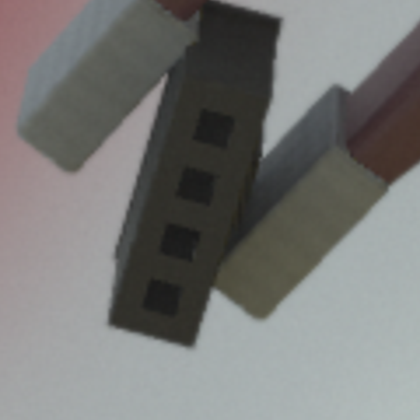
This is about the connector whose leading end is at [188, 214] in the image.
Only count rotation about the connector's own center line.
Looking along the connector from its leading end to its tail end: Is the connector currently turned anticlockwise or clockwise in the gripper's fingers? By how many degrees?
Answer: 24 degrees anticlockwise

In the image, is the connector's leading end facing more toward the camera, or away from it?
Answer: toward
